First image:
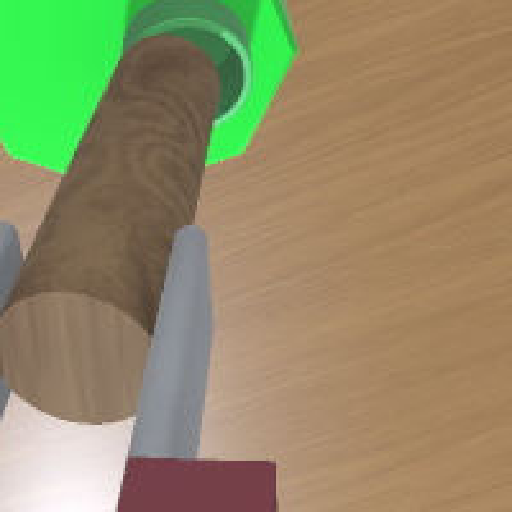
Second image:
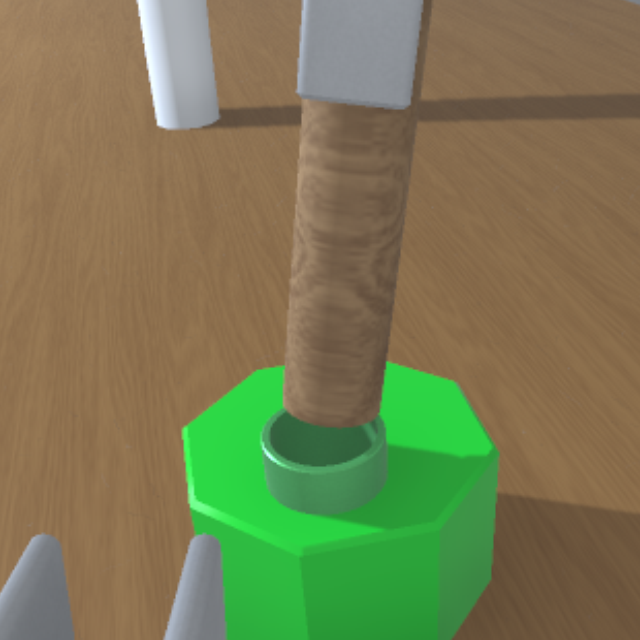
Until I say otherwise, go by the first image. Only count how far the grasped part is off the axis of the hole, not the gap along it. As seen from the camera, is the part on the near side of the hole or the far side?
near

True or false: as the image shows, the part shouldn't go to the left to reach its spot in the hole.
True

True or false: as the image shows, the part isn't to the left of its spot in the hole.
False

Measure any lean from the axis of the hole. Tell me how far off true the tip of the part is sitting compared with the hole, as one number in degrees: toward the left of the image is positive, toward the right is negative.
-8°

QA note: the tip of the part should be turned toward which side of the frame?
Left

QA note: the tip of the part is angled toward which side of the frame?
Right

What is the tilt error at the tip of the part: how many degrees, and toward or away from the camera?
7° away from the camera
